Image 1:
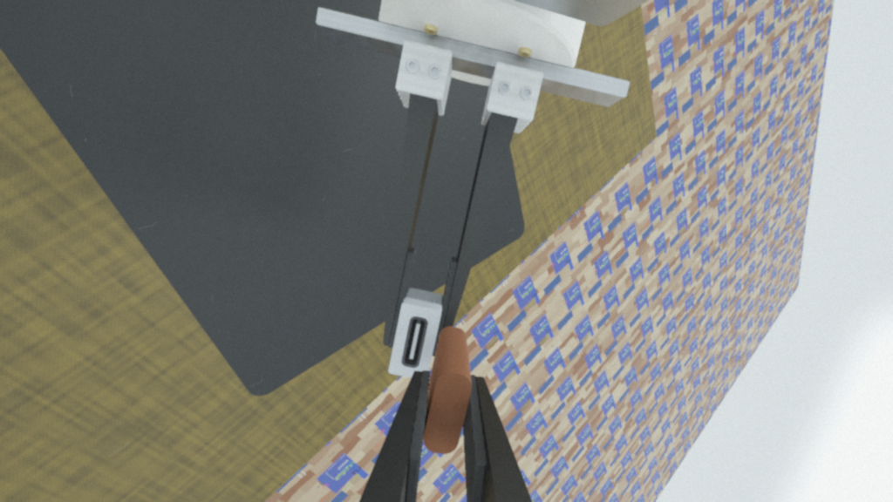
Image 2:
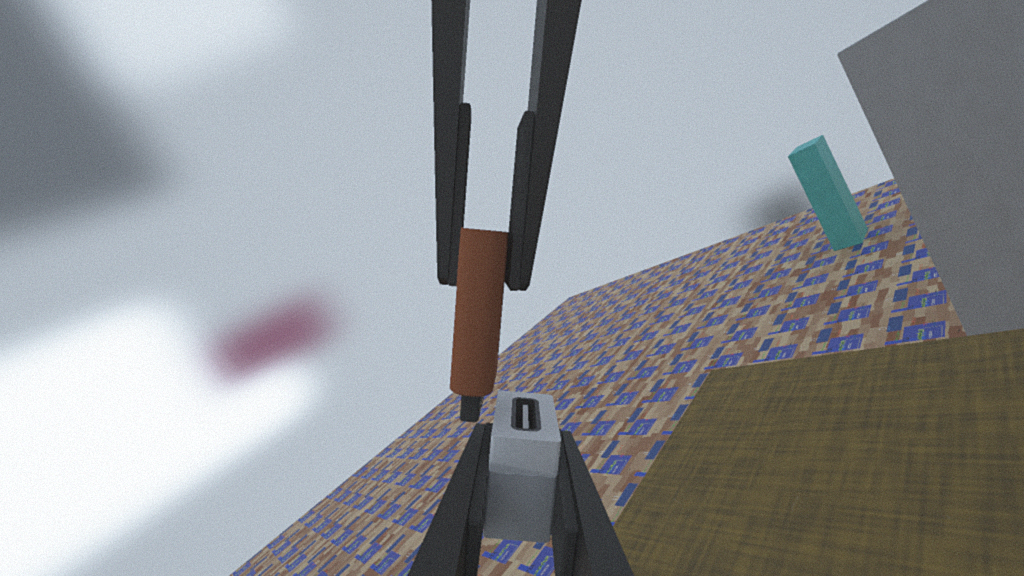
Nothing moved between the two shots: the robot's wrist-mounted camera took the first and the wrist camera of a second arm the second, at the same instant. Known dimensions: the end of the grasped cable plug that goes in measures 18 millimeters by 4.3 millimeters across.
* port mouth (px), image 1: [414, 342]
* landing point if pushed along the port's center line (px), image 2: [472, 407]
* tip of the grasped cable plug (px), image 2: [472, 407]
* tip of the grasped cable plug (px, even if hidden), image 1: [448, 349]
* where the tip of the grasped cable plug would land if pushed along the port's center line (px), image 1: [448, 349]
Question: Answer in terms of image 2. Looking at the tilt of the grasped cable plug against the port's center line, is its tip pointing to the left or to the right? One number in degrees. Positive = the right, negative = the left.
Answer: 0
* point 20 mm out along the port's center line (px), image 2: [533, 334]
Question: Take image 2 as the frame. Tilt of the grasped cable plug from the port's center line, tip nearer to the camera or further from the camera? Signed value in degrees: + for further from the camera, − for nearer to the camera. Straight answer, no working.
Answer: 0
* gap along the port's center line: 0 mm
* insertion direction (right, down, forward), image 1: [-0.01, -0.17, 0.99]
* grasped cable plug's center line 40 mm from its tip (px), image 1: [447, 406]
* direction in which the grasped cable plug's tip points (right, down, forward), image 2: [-0.09, 0.99, 0.13]
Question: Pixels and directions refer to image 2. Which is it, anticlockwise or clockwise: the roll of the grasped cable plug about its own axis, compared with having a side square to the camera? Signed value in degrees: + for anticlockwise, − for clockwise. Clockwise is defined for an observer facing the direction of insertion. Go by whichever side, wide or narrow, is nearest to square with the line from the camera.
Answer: -5
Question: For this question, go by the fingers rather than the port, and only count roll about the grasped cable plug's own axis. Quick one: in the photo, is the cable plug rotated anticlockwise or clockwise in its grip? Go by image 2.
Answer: It's rotated clockwise in its grip.
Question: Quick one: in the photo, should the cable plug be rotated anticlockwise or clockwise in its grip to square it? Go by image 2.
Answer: It should be rotated anticlockwise in its grip.
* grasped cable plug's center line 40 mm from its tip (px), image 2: [485, 245]
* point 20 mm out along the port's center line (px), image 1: [409, 365]
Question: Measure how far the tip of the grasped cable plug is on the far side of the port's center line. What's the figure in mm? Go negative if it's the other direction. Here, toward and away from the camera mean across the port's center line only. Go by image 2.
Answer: 0
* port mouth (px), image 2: [525, 412]
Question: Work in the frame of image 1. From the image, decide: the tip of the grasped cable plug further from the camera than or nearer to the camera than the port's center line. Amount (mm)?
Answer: further, 1 mm
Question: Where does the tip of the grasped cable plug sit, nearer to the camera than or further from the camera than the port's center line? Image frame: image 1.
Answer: further
